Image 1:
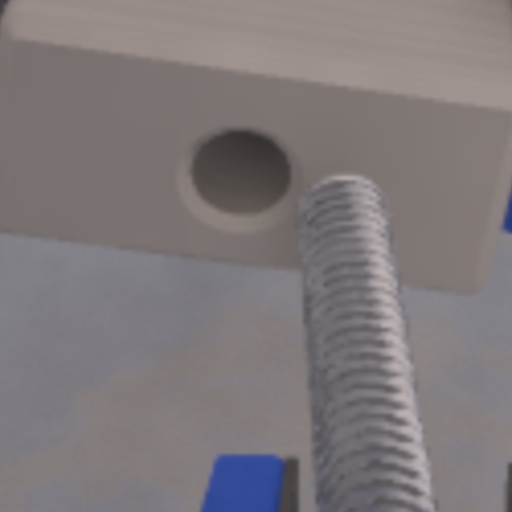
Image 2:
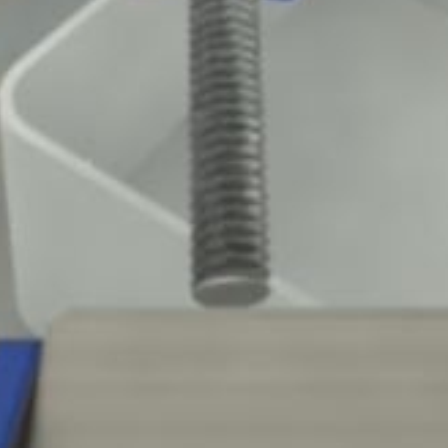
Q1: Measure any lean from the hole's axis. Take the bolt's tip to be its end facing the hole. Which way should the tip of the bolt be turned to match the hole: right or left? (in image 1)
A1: Right
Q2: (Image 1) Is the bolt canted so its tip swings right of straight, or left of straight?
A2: Left
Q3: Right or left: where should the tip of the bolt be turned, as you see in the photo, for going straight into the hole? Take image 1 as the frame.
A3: right
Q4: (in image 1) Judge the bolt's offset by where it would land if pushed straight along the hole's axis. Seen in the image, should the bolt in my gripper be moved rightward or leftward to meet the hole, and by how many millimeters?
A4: Leftward, 9.0 mm
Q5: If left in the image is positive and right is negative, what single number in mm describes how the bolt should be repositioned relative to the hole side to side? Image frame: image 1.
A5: +9.0 mm
